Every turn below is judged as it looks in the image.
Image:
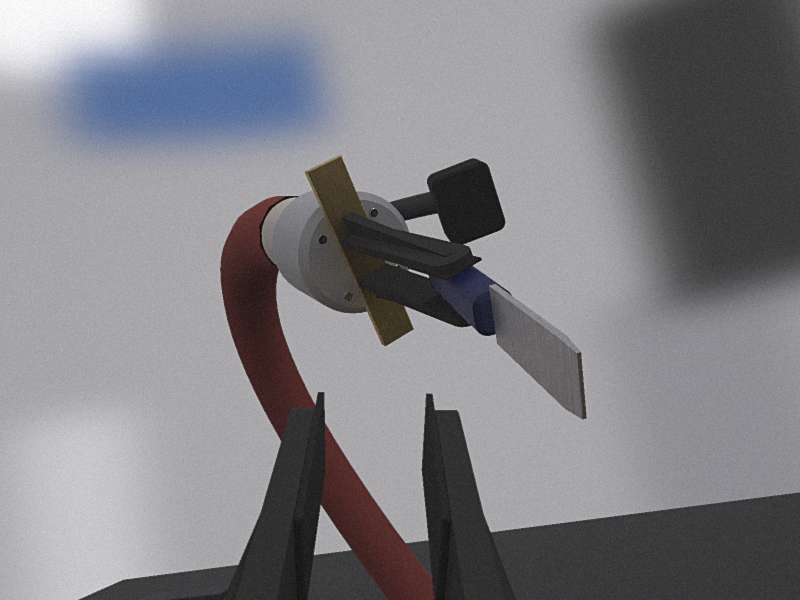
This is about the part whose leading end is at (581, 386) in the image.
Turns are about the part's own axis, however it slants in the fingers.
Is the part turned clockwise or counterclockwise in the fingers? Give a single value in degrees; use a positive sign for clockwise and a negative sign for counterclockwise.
10.9

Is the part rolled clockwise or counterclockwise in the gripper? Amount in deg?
10.9 deg clockwise
